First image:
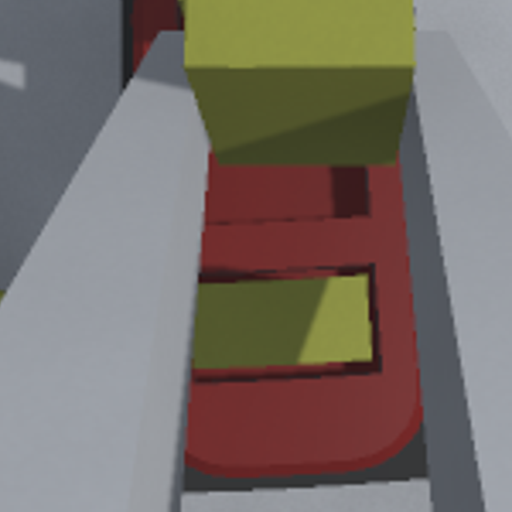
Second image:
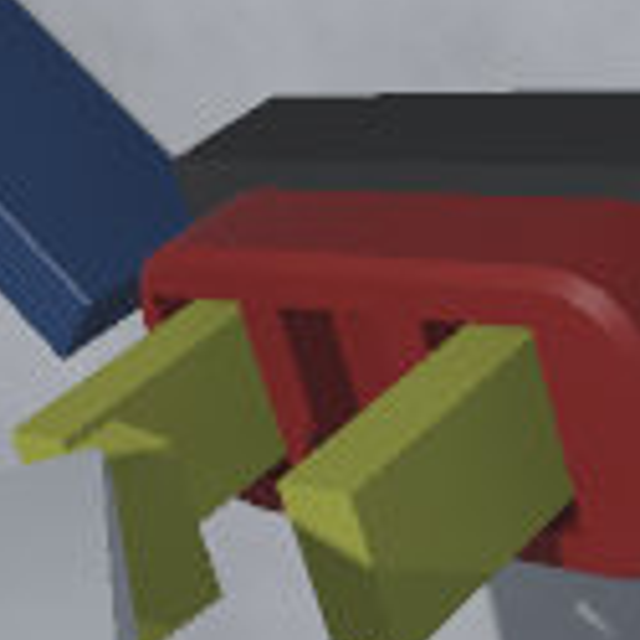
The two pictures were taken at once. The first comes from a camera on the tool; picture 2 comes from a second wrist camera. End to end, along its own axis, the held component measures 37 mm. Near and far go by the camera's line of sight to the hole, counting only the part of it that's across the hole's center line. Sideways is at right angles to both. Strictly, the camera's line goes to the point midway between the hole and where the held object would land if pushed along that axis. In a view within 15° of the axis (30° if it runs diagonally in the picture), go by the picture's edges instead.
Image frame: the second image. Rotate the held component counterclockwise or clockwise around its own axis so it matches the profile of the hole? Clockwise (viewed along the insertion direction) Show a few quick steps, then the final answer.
Across its tip, its midline runs from (141, 429) to (195, 583)
Matched to the hole, that would run from (138, 428) to (198, 585)
So it's rolled about 3° clockwise
=> Counterclockwise
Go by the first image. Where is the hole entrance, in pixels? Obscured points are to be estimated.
(274, 167)
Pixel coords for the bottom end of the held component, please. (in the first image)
(307, 125)
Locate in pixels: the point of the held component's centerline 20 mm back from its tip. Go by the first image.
(303, 73)
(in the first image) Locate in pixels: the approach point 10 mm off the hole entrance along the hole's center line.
(272, 157)
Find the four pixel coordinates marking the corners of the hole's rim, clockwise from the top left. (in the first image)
(179, 117), (363, 107), (371, 216), (184, 226)
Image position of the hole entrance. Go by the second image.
(354, 407)
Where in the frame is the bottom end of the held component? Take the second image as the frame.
(169, 508)
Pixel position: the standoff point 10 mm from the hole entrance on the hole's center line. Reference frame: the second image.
(301, 450)
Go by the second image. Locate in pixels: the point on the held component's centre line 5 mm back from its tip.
(135, 532)
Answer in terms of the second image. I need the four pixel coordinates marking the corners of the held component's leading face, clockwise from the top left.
(114, 419), (170, 439), (223, 596), (168, 571)
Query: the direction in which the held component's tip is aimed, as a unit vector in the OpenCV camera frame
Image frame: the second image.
[0.75, -0.47, 0.46]
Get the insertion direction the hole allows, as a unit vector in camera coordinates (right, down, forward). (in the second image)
[0.69, -0.47, 0.55]
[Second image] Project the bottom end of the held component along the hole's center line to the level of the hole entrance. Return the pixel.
(339, 373)
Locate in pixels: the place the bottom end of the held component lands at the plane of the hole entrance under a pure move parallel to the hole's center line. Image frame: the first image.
(306, 160)
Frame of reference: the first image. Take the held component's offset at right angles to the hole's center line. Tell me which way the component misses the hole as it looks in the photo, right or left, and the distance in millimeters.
Right, 4.6 millimeters
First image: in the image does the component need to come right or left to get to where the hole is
left
